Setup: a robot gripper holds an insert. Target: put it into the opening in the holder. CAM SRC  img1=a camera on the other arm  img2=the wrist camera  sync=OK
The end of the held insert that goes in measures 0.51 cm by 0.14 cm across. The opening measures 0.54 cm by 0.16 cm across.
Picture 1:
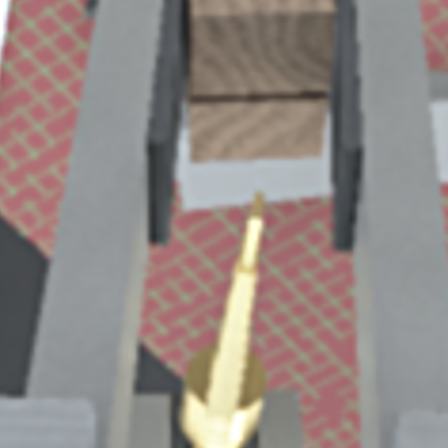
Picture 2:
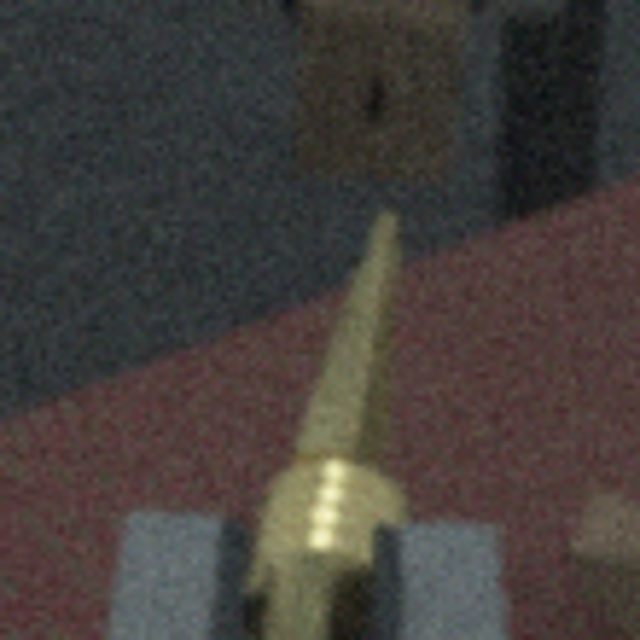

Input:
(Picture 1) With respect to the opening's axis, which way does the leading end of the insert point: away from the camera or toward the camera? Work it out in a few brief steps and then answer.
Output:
Leading end at (257, 206)
50 mm back along its center line: (216, 431)
If it were straight, that would be at (245, 417)
The difference has a component of 17.3 px toward the camera
At about 6.11 px/mm, that's 17.3 / 6.11 = 2.8 mm
Its tail end leans asin(2.8 / 50) = 3° that way, so its leading end points away from the camera
Answer: Away
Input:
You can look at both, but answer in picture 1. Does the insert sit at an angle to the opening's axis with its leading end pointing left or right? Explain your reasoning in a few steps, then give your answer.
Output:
Leading end at (257, 206)
50 mm back along its center line: (216, 431)
If it were straight, that would be at (245, 417)
The difference has a component of 27.4 px left
At about 6.75 px/mm, that's 27.4 / 6.75 = 4.1 mm
Its tail end leans asin(4.1 / 50) = 5° that way, so its leading end points right
Answer: Right
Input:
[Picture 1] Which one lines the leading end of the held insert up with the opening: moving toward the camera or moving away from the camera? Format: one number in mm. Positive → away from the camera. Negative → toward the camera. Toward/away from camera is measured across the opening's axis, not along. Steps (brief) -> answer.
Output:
Picture 1: leading end at (257, 206), opening at (249, 100)
Picture 2: leading end at (389, 234), opening at (376, 101)
Let g be the gap along the axis, d the offset away from picture 1's camera, and s the offset to the right in picture 1
s ≈ 1.7 mm
In picture 1 it looks 13.2 mm out along the axis: 0.67 g - 0.74 d + 0.01 s = 13.2
In picture 2 it looks 11.3 mm out along the axis: 0.59 g + 0.81 d - 0.08 s = 11.3
Solving: g = 19.5 mm, d = -0.1 mm
Answer: 0.1
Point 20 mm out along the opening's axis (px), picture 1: (244, 207)
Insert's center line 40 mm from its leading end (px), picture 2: (331, 553)
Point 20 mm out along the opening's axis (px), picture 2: (370, 238)
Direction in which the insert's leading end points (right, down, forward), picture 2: [0.13, -0.67, 0.73]
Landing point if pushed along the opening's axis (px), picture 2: (394, 100)
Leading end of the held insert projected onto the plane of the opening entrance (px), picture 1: (264, 102)
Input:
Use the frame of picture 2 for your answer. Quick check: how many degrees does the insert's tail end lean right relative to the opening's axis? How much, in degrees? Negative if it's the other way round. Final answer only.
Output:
-5
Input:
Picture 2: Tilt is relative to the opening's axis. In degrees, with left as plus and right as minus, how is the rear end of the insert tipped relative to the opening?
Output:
+5°
